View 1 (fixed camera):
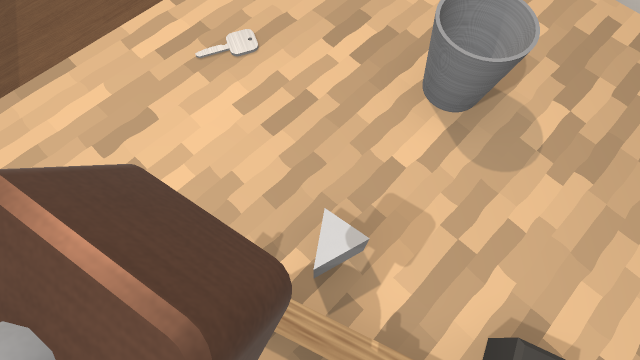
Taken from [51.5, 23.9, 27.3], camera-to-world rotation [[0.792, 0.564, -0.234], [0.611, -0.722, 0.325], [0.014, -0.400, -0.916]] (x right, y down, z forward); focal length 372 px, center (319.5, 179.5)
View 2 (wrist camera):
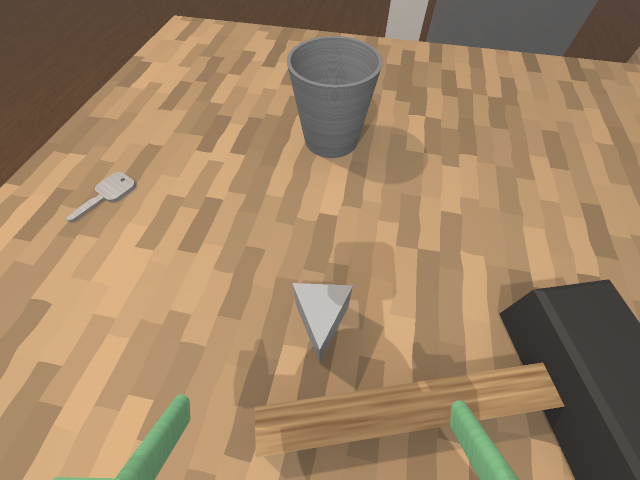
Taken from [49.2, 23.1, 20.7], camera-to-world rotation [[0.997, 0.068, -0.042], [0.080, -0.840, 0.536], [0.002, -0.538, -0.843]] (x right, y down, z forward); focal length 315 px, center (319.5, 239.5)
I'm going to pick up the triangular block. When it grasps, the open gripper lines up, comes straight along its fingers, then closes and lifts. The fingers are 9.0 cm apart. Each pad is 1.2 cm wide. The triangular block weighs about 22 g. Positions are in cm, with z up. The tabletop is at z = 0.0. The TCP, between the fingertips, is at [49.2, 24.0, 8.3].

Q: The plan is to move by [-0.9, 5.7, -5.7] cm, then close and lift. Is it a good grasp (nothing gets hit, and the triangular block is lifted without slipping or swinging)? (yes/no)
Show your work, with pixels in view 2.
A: Open fingertips: [237, 308] and [387, 310]
Their height above the table: 2.5 cm
Way in: clear.
The fingers overlap it by 1.8 cm from their tips.
Width at the pads: 2.5 cm
Once gripped, the pads press on it about 25° from head-on.
Weight: about 22 g
Center of mass: [321, 314]
The pads can hold that.
Answer: yes

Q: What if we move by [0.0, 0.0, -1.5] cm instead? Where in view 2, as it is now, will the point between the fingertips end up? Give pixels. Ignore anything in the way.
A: [319, 413]

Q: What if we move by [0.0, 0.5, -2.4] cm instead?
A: [319, 401]

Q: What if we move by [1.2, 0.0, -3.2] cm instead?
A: [348, 418]

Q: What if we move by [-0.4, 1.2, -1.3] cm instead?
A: [311, 379]

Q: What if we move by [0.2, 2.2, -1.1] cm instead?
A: [329, 353]

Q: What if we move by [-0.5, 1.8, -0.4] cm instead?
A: [310, 357]

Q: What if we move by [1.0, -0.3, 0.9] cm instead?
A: [351, 421]
